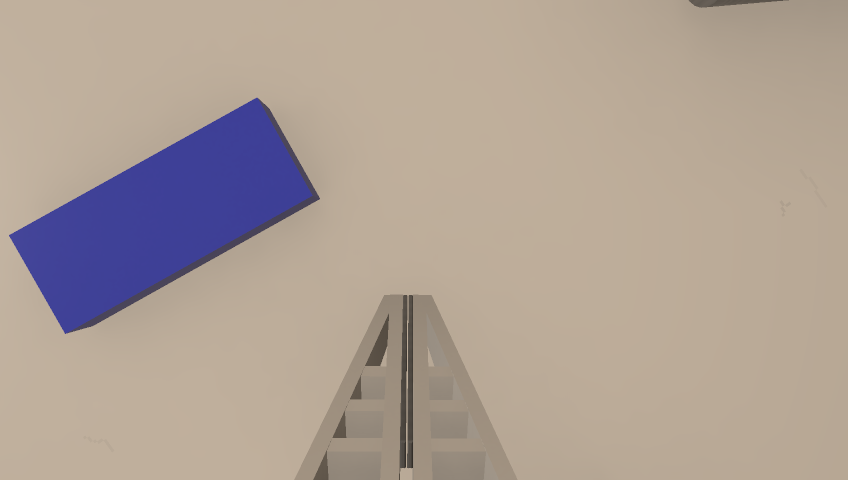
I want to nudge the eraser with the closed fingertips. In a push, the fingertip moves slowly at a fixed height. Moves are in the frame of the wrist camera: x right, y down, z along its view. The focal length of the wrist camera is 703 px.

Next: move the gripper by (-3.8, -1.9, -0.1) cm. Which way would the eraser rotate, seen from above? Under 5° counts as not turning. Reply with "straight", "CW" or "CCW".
CCW

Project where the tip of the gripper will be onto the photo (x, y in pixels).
(211, 209)

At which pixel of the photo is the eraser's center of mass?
(171, 216)

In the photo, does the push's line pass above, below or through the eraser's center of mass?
Above it
